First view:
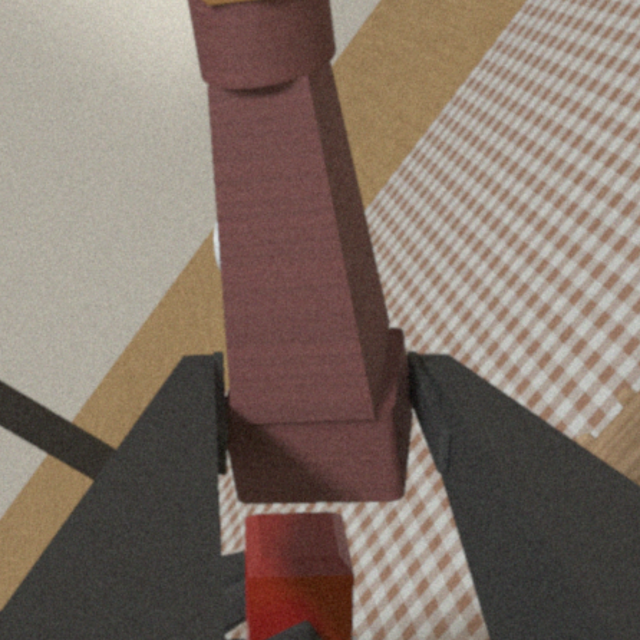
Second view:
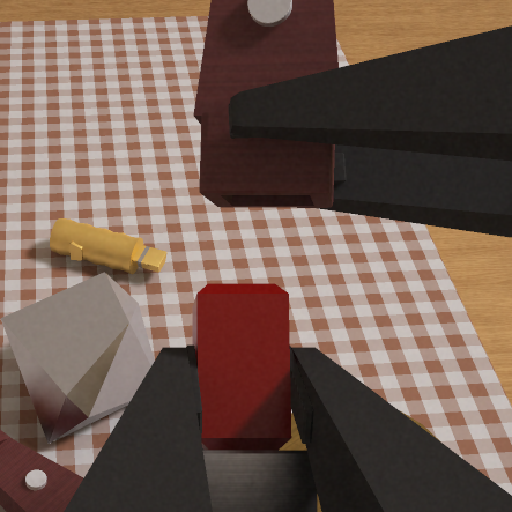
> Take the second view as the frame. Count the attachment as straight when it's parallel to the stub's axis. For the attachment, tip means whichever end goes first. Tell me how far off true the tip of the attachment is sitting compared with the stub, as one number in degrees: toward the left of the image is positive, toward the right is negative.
3°

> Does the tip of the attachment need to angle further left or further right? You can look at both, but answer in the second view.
Further right

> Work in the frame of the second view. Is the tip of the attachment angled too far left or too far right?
Too far left

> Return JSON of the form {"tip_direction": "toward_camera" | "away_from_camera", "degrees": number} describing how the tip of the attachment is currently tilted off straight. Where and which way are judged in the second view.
{"tip_direction": "away_from_camera", "degrees": 8}

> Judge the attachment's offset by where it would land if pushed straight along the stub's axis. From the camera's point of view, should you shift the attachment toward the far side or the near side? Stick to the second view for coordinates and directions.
The near side

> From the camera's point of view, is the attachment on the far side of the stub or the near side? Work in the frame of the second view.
The far side

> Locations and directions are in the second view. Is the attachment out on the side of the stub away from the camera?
Yes

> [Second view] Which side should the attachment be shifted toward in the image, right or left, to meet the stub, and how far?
Left, 5.8 mm

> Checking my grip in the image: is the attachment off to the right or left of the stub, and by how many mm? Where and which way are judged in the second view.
Right, 5.8 mm
